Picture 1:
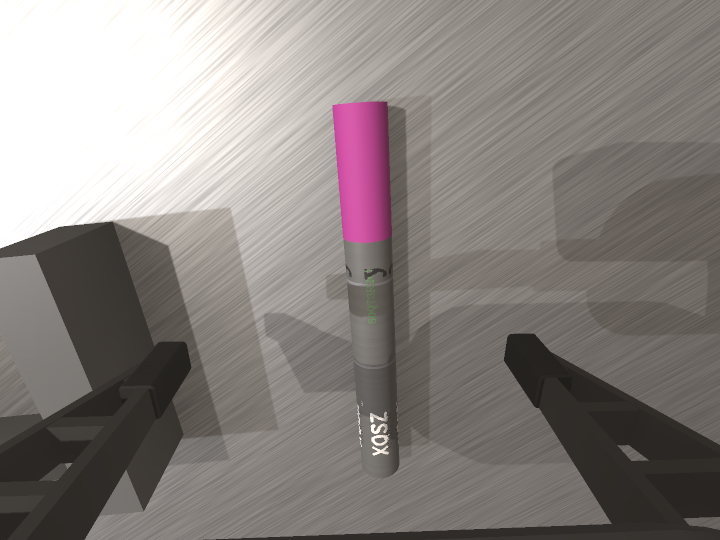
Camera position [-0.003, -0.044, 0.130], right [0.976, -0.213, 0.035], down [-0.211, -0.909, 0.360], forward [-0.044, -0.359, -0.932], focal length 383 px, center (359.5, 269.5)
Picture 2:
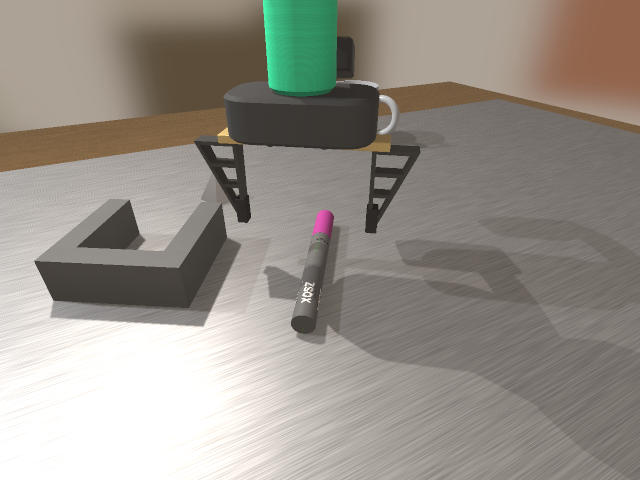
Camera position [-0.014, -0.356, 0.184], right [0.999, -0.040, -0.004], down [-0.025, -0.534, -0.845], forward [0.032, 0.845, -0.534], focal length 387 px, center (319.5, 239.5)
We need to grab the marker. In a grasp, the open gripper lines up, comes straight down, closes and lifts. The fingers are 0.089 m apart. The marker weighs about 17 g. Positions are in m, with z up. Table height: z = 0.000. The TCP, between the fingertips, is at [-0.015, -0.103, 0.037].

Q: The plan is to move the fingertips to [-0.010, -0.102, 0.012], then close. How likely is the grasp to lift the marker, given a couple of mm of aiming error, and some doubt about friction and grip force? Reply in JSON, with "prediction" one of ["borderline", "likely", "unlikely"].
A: {"prediction": "borderline"}

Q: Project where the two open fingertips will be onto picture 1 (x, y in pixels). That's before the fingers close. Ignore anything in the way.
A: [231, 309] and [491, 303]

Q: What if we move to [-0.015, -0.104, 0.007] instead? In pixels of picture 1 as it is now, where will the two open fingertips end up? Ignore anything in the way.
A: [223, 309] and [472, 304]

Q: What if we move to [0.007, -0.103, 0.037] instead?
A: [267, 338] and [583, 331]
